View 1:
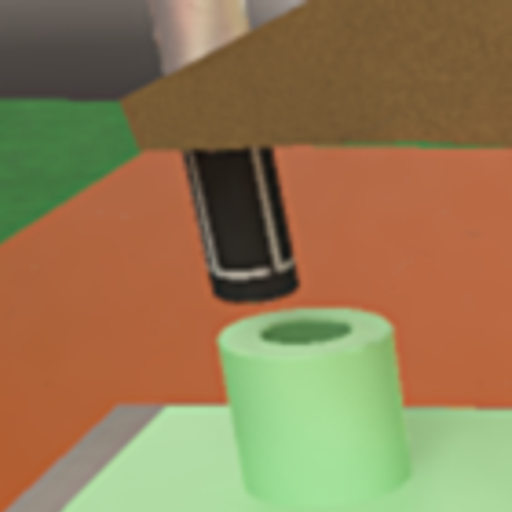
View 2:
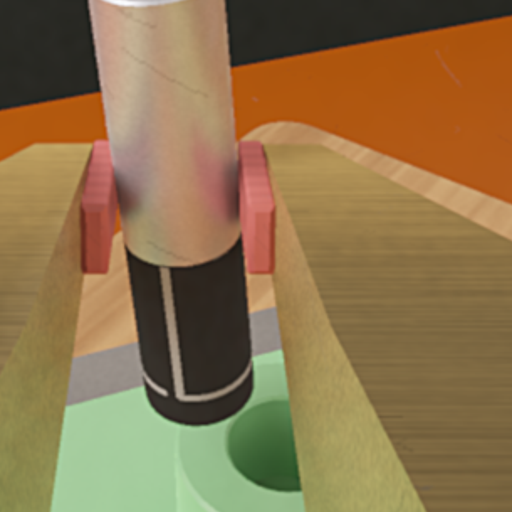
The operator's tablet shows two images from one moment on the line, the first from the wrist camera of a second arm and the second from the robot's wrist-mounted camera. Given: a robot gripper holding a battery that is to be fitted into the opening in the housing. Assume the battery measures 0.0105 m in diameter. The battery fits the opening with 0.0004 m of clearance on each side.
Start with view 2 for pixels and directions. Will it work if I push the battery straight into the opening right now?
No. Swing the battery's top 3.6° right, pivoting on its tip. Shift the battery 8.2 mm right. Then guide it straight in.
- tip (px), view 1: [257, 291]
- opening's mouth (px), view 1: [305, 331]
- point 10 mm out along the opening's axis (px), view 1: [293, 254]
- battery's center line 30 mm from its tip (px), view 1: [205, 44]
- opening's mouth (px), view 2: [285, 441]
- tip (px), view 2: [199, 386]
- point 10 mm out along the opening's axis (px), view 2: [286, 366]
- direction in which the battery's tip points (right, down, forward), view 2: [0.09, 0.88, 0.47]
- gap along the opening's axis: 7.3 mm
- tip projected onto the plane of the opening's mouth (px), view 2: [201, 440]
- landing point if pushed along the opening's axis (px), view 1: [266, 348]
